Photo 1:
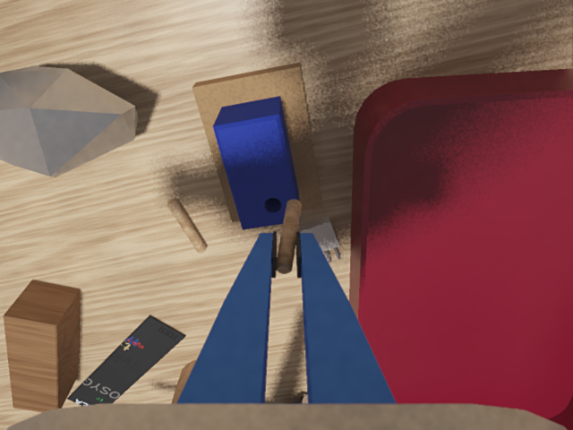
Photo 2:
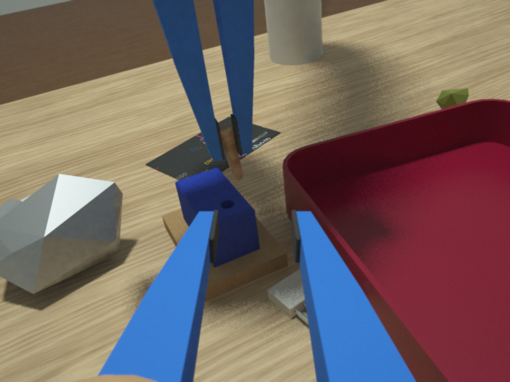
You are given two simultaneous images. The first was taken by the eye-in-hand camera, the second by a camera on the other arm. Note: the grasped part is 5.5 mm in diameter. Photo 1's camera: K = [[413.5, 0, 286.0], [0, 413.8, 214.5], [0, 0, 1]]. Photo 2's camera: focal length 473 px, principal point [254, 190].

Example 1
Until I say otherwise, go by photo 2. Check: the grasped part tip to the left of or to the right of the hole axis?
right
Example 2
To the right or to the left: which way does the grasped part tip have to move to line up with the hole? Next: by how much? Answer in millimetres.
7.4 mm left
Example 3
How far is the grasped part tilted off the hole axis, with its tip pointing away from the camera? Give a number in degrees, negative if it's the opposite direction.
14
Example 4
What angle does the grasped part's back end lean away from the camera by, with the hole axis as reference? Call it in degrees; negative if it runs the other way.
-14
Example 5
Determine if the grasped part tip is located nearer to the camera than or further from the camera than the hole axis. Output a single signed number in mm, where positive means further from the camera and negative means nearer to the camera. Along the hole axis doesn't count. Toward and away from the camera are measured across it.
7.4
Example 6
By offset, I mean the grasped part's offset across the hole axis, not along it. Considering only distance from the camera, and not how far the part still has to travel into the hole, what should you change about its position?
Move it closer to the camera
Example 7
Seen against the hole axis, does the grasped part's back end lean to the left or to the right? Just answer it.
left
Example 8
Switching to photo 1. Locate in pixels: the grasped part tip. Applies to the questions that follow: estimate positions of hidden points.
[294, 203]
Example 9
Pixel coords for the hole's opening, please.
[272, 205]
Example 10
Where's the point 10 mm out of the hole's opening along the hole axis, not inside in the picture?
[272, 218]
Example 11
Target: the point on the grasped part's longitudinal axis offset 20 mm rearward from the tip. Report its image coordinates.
[287, 242]
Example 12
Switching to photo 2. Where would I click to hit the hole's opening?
[227, 204]
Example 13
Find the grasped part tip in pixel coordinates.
[238, 177]
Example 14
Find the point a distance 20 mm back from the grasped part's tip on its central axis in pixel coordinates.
[230, 147]
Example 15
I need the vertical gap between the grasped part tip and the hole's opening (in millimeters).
9.5
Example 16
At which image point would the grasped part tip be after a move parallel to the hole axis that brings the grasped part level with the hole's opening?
[241, 193]
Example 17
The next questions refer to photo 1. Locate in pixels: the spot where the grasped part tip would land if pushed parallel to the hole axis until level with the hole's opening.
[294, 191]
